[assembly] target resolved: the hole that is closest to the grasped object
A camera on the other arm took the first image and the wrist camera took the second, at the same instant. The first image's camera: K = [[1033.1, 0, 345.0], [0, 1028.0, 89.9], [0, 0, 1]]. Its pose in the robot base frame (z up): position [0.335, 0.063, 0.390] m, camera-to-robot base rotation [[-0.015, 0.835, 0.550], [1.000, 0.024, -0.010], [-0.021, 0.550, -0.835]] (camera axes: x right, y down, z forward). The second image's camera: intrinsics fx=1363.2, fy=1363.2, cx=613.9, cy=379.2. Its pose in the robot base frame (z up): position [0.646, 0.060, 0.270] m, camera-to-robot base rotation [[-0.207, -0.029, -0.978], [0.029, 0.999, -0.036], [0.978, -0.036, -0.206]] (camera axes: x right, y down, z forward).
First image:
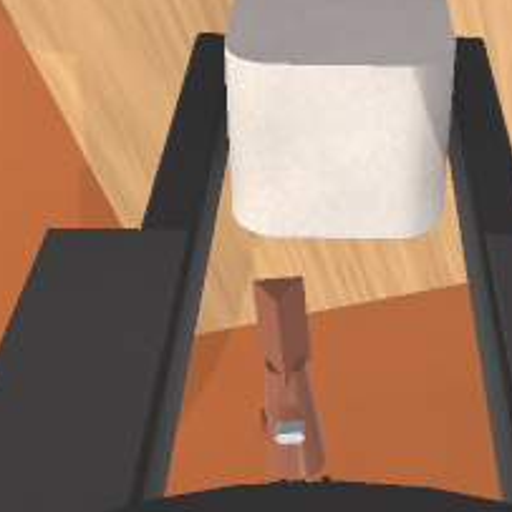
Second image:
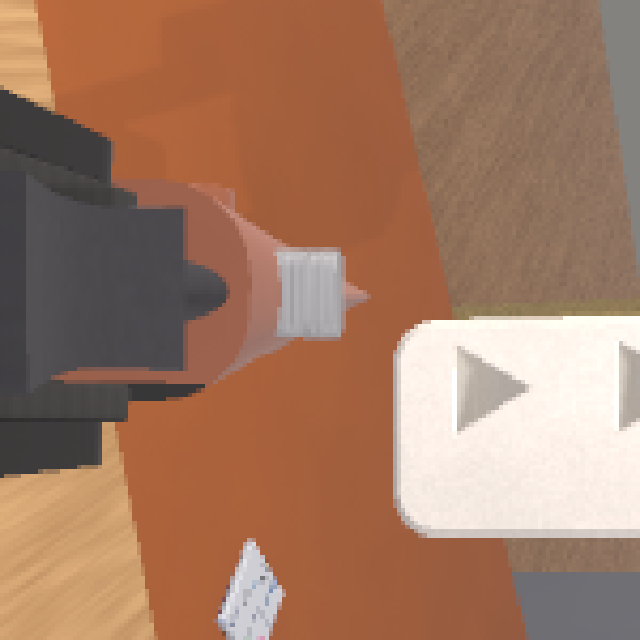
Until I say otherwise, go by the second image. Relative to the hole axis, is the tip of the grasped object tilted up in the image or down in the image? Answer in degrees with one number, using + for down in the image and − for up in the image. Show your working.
Tip at [304, 295]
50 mm back along its center line: [135, 290]
If it were straight, that would be at [40, 228]
The difference has a component of 62.2 px down in the image
At about 14.4 px/mm, that's 62.2 / 14.4 = 4.3 mm
Its tail end leans asin(4.3 / 50) = 5° that way, so its tip points up in the image
So: -5

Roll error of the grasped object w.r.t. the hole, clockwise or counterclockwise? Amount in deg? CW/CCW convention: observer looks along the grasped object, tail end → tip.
Clockwise, 2°

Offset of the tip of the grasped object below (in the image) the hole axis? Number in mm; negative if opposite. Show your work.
Tip at [304, 295], hole at [479, 389]
Gap along the axis ≈ 64.9 mm
Pushed straight in, it lands at [460, 334]
Its miss has a component of 54.4 px up in the image
Scale that way ≈ 6.55 px/mm
Offset = 54.4 / 6.55 = 8.3 mm
So: -8.3

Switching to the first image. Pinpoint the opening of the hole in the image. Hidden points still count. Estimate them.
[311, 53]

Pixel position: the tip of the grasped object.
[277, 285]

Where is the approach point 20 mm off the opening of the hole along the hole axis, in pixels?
[311, 135]

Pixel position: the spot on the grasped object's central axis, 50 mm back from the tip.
[295, 450]

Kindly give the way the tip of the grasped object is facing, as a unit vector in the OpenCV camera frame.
[-0.07, -0.93, -0.37]

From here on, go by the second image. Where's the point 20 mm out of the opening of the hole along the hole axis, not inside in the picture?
[444, 385]

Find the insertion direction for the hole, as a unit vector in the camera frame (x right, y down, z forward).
[0.14, 0.03, 0.99]

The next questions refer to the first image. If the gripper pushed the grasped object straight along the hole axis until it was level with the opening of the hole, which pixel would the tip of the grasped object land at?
[271, 46]
